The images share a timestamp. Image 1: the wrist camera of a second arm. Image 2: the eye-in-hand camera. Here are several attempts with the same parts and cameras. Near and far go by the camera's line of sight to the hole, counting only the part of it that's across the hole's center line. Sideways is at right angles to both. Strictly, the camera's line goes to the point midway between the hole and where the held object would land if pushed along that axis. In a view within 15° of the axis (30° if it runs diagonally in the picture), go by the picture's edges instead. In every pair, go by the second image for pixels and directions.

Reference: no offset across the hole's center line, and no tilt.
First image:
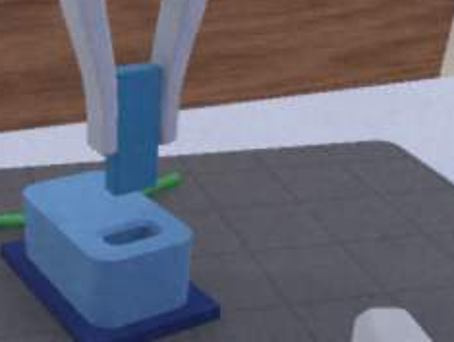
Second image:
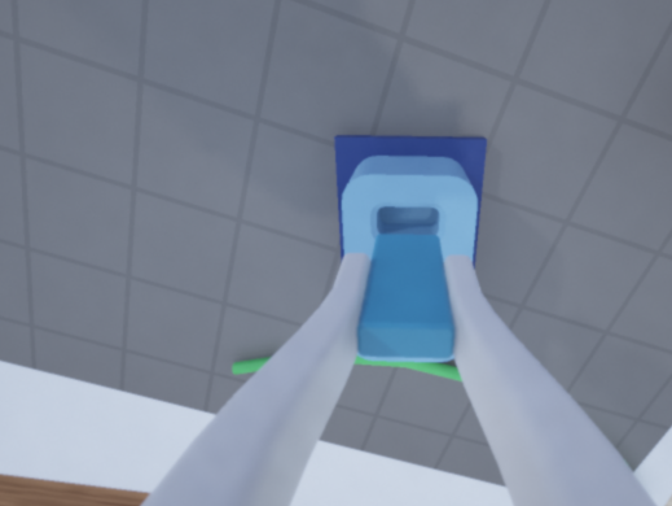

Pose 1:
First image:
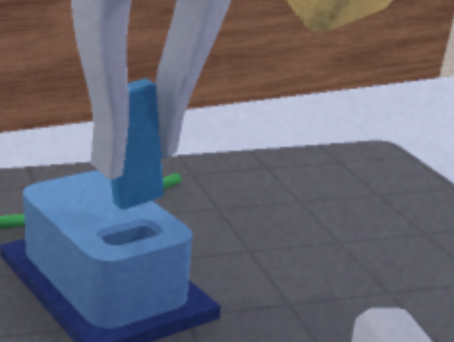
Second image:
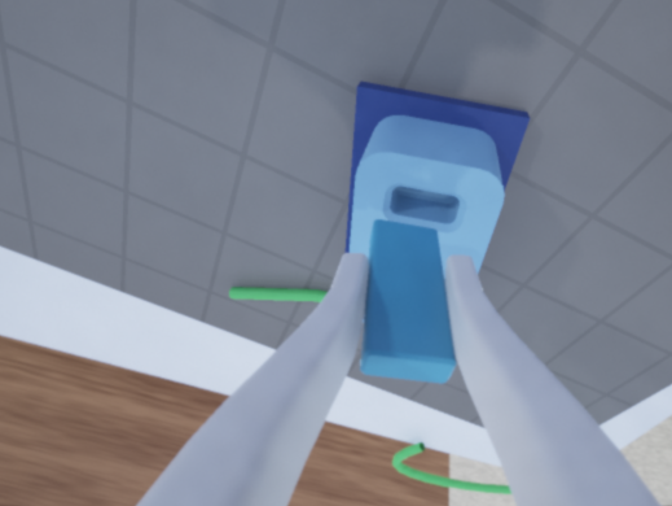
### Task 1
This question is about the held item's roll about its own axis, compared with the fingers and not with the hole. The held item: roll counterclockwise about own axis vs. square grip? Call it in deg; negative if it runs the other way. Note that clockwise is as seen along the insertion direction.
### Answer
-12

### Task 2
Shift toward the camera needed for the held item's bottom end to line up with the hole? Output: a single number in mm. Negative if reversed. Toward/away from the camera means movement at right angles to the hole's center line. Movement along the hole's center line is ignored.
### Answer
1.9

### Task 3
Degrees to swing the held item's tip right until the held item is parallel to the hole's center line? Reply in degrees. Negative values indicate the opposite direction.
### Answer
7
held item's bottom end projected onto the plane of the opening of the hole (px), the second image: (407, 211)
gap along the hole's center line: 11.6 mm

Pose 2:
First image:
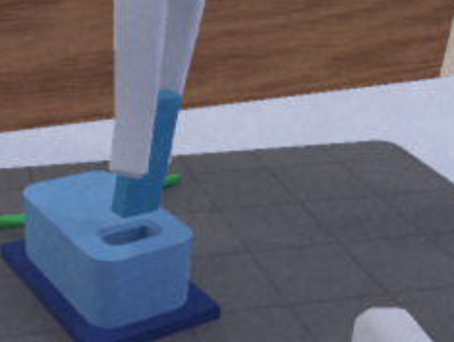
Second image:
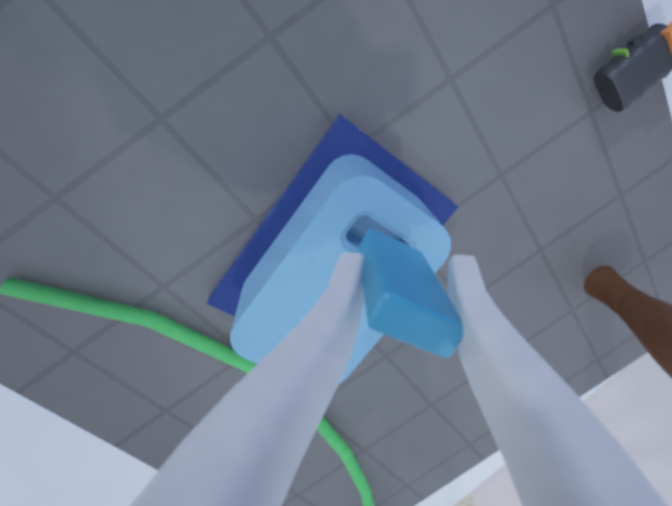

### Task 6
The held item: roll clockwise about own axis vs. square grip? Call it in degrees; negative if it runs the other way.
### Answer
27

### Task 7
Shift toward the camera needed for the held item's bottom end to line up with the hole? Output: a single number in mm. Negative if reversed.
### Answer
-1.5

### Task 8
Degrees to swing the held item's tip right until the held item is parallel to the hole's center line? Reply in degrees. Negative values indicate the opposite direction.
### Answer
-2
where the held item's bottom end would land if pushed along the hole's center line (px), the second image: (384, 238)
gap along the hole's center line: 10.1 mm

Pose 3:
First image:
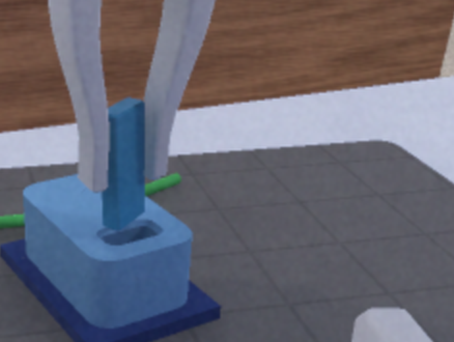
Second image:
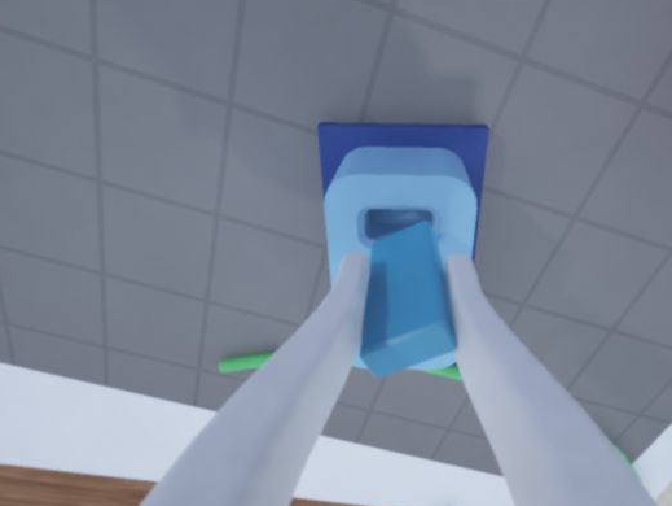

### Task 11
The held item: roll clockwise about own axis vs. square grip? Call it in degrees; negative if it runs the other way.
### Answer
-26

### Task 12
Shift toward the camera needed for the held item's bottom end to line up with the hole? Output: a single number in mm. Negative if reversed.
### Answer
1.9

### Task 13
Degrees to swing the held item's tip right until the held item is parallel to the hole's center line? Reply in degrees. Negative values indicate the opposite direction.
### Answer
2
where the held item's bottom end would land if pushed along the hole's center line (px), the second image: (404, 234)
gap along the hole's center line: 4.7 mm

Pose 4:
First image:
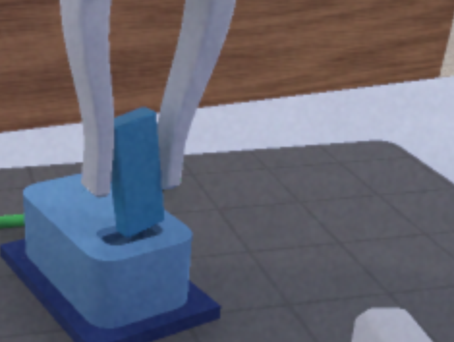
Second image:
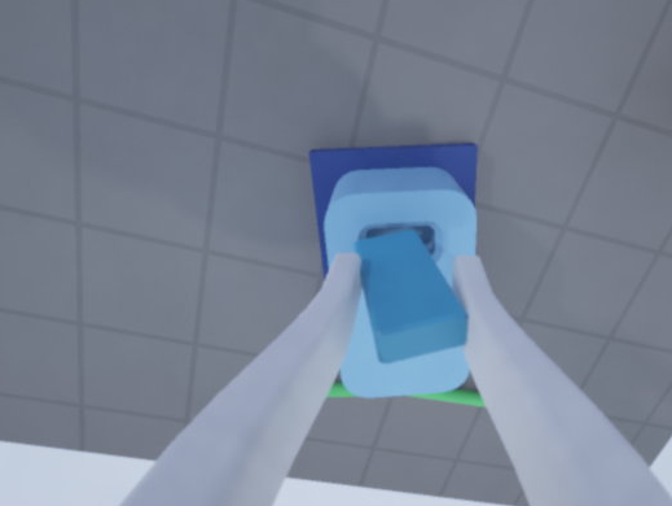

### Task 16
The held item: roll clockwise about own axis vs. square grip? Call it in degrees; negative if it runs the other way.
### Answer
-8

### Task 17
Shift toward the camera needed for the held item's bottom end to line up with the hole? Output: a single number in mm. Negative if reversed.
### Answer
-1.0

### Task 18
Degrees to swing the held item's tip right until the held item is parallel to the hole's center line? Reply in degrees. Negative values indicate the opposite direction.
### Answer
8
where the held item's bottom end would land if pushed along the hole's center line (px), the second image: (386, 244)
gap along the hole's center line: 1.8 mm

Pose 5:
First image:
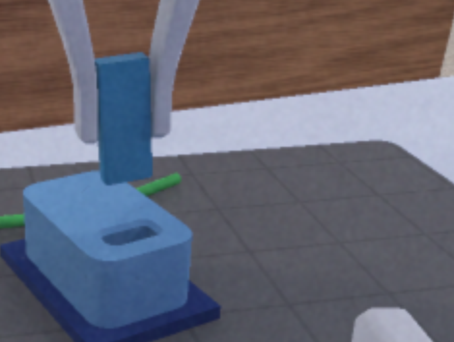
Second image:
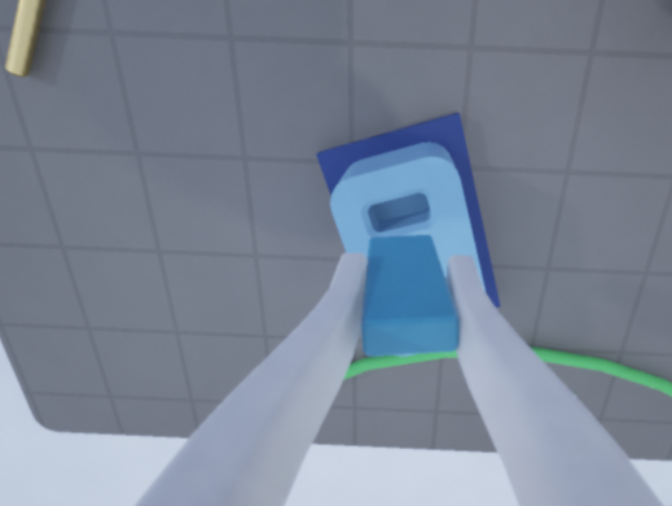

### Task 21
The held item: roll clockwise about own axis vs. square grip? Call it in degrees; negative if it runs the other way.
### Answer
-3

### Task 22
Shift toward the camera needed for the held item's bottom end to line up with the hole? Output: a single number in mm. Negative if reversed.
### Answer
2.8

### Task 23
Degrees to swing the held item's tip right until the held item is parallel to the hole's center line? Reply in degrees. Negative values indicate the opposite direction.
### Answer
4
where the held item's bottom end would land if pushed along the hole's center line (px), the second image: (402, 222)
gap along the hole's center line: 21.4 mm
